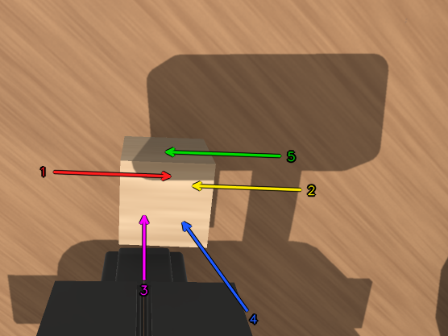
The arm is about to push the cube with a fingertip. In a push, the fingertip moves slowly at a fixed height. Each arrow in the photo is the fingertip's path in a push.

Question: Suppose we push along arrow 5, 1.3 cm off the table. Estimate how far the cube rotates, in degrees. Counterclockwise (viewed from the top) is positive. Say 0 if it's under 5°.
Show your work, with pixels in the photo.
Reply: The push goes from (279, 156) to (166, 151).
In the photo, it goes mostly left.
The center of mass is at (163, 188).
The push's line passes above the center of mass.
Pushing left, above the center of mass, turns it counterclockwise.
Answer: 33
